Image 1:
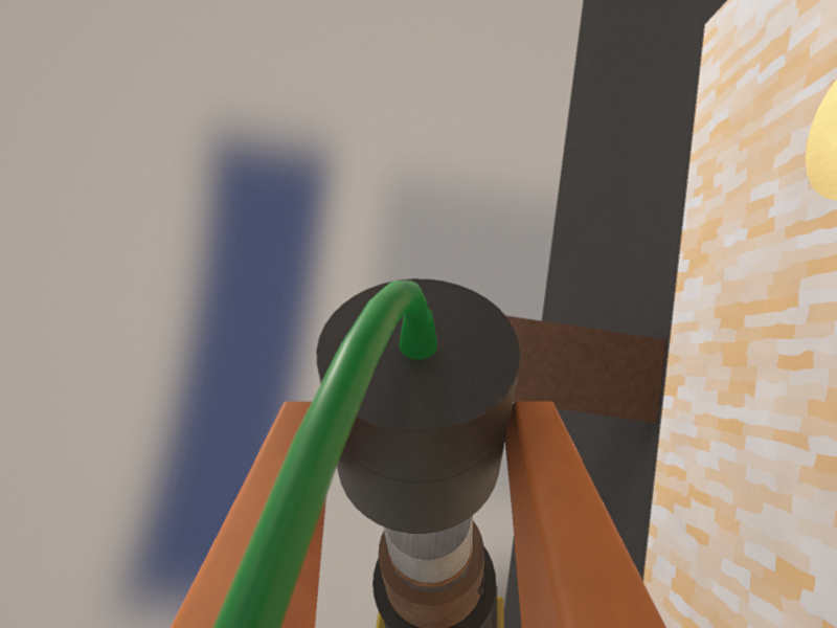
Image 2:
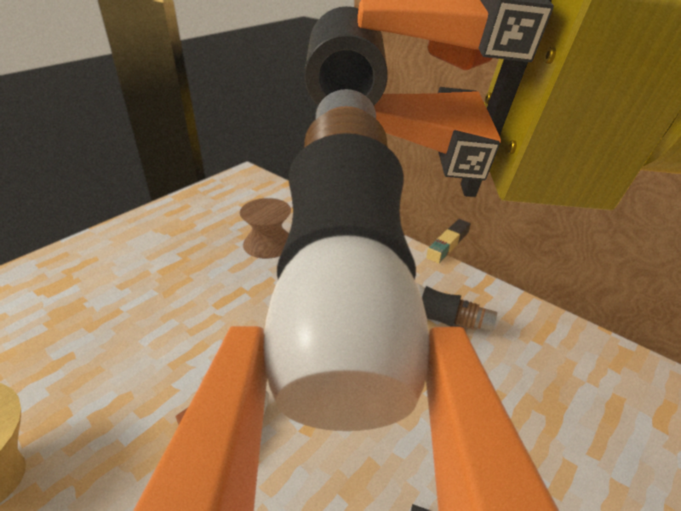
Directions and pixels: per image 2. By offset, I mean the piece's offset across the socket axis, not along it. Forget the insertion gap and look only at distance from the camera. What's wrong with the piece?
Too far from the camera.
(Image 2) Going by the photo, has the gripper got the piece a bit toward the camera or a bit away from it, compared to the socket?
A bit away from the camera, 2 mm.
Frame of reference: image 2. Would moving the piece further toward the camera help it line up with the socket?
Yes
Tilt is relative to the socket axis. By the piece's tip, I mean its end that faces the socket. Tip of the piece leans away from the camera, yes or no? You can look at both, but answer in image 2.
No
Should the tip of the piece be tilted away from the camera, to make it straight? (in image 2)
Yes
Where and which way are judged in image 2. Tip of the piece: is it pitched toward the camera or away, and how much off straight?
Toward, 3°
